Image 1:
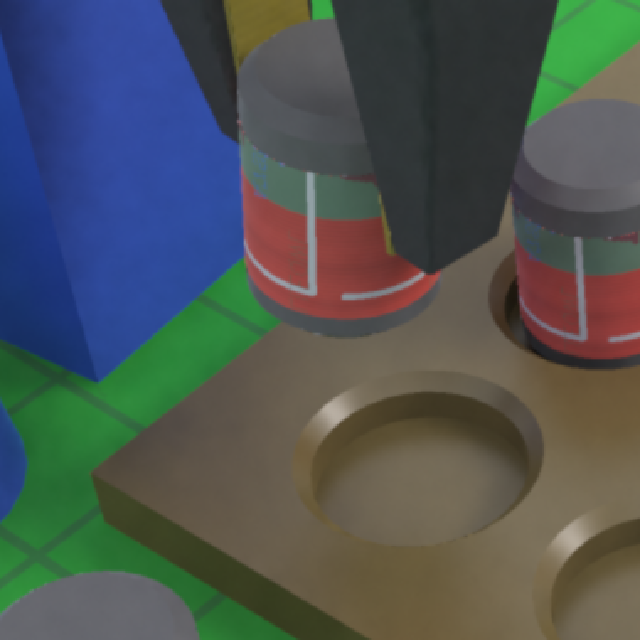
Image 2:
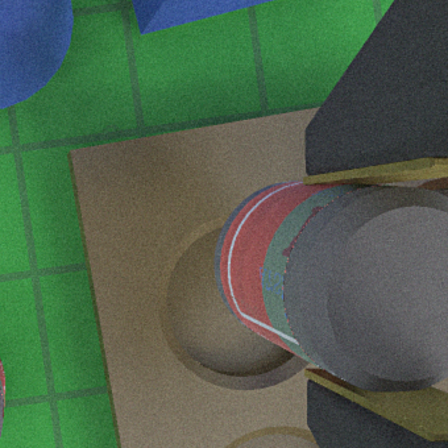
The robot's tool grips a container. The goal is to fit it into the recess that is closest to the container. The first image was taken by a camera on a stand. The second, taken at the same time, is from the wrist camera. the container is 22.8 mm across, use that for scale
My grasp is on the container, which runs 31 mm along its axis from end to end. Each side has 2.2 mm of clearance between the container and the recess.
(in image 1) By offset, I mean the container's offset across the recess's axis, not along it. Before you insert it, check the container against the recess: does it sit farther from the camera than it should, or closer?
Farther
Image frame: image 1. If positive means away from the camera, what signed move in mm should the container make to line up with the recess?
-6.4 mm
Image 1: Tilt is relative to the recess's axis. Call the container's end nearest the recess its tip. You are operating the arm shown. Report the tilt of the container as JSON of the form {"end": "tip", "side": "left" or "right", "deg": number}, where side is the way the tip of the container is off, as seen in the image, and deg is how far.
{"end": "tip", "side": "left", "deg": 7}
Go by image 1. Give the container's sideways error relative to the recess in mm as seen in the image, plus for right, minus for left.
-5.7 mm
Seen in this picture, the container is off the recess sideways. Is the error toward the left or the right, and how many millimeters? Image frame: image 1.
Toward the left, 5.7 mm
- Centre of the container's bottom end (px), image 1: (344, 285)
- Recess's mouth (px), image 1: (418, 455)
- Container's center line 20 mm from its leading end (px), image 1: (344, 146)
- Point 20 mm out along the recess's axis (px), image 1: (401, 332)
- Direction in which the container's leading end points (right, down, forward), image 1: [-0.08, 0.70, 0.71]
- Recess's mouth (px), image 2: (245, 301)
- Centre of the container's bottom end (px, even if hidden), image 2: (285, 259)
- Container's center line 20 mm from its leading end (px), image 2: (358, 279)
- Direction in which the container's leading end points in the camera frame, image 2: [-0.11, -0.09, 0.99]
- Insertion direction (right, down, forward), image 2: [-0.02, -0.02, 1.00]
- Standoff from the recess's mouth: 23.0 mm
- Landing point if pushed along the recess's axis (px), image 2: (238, 253)
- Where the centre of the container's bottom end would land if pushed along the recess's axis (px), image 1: (367, 426)
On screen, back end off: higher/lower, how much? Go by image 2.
Lower, 3°
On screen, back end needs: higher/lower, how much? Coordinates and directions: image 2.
Higher, 3°
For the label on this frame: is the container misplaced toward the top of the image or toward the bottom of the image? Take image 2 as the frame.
Top
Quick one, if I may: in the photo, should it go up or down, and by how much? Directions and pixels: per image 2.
Down, 8.0 mm
